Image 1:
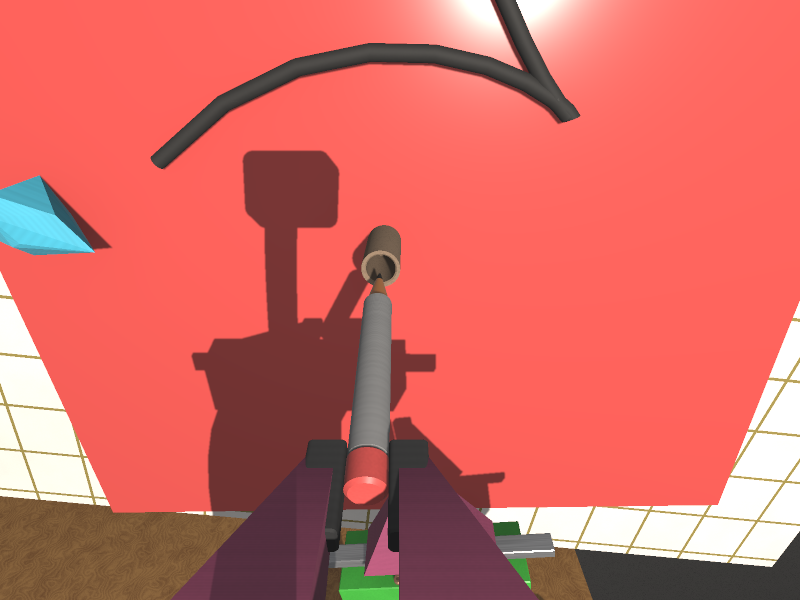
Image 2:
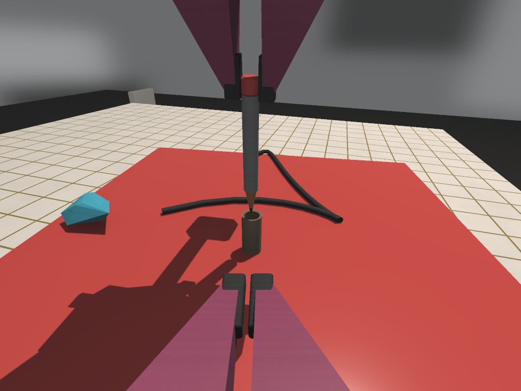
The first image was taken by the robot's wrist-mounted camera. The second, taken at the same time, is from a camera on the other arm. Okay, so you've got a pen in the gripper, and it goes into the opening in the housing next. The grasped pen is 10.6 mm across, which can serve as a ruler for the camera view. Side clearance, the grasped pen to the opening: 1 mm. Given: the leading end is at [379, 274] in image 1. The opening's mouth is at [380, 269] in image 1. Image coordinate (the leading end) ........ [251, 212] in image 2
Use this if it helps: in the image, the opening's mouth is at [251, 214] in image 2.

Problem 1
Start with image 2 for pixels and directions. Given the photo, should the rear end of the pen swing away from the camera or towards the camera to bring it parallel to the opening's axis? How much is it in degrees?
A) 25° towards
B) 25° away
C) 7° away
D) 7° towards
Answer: C
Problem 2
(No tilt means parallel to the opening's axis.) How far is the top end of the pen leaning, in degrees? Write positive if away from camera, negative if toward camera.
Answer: -7°
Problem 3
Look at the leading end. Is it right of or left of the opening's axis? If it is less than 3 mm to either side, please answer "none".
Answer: none
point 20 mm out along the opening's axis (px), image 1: [378, 288]
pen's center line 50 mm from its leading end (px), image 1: [374, 350]
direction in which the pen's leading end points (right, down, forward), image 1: [0.00, -0.56, 0.83]
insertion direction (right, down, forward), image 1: [0.02, -0.45, 0.89]
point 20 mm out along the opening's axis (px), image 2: [251, 193]
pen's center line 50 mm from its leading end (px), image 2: [250, 157]
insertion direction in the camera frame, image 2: [-0.03, 0.87, 0.49]
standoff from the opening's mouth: 3 mm
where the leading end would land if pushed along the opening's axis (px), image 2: [251, 215]
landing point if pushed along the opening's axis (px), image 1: [380, 271]
